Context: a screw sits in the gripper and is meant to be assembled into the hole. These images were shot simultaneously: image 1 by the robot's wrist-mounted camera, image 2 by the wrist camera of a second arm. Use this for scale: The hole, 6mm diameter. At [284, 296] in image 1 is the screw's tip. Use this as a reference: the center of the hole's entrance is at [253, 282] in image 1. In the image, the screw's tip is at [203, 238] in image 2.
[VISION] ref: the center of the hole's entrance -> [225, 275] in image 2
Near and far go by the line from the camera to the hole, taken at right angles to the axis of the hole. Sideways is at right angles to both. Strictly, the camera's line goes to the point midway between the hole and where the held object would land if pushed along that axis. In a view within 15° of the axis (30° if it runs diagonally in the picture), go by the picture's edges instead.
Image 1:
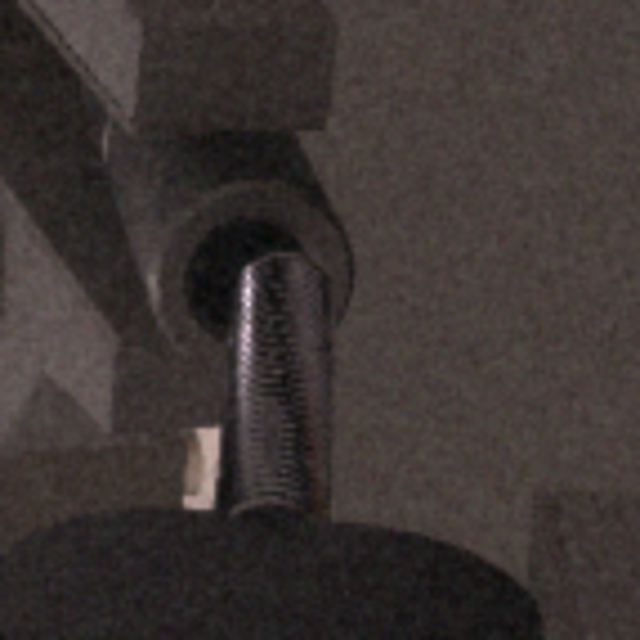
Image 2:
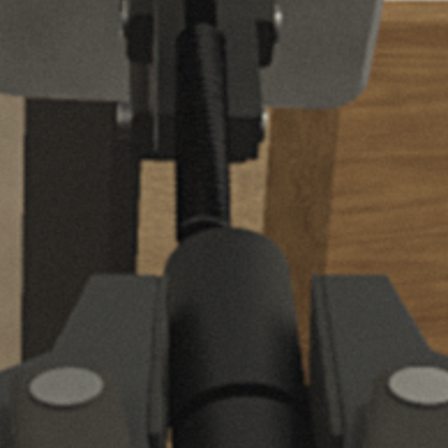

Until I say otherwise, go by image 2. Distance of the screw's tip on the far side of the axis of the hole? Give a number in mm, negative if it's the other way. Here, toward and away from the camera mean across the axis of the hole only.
0.3
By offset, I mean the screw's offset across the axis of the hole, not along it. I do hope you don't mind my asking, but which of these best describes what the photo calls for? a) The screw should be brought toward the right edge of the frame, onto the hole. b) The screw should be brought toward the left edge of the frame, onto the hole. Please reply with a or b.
a
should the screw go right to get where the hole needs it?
yes
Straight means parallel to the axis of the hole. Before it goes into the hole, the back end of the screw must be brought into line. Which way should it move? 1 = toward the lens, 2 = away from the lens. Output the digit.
2
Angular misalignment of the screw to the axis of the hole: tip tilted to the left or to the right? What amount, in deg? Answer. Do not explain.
3° left
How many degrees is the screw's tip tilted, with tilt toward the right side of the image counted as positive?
-3°
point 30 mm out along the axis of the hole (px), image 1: [368, 554]
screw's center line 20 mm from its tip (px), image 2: [201, 81]
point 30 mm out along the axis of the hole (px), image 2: [207, 85]
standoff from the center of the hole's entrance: 5.8 mm
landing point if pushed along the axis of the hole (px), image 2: [206, 279]
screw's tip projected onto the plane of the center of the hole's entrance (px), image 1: [265, 253]
